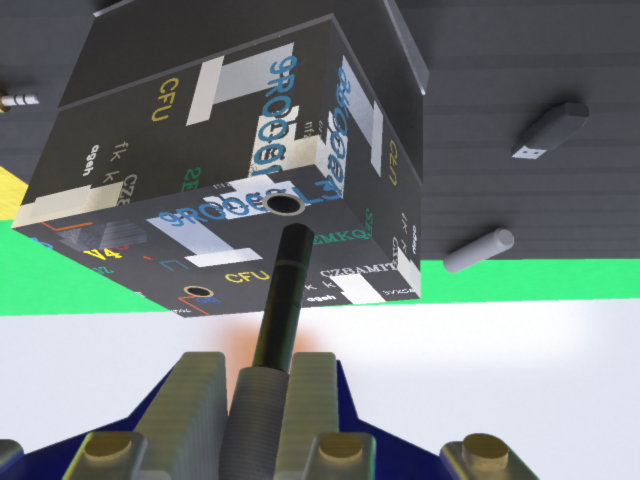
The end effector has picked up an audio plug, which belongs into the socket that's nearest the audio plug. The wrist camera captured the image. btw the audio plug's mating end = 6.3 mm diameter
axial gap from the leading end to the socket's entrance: 3.6 mm

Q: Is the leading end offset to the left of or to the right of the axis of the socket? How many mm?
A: right, 3.7 mm

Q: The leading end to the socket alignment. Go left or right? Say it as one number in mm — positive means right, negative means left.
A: -3.7
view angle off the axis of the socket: 59.5°
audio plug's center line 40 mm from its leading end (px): [255, 440]
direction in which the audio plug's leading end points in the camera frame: [0.15, -0.82, 0.55]

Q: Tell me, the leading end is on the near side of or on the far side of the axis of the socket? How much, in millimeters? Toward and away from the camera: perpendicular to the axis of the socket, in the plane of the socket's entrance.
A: far side, 2.7 mm
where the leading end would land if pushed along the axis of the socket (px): [301, 213]
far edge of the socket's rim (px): [282, 212]
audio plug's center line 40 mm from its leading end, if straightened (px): [272, 447]
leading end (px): [299, 229]
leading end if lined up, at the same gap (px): [281, 220]

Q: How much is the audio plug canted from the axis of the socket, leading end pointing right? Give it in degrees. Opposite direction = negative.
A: +4.0

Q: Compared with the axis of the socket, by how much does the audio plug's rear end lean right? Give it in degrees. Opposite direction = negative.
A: -4.0
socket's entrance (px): [283, 204]
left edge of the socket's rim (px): [266, 202]

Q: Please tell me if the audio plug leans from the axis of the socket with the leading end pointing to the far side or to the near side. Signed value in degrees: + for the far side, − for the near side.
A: +5.8

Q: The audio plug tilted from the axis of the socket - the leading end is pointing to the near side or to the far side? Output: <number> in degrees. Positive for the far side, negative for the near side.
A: +5.8
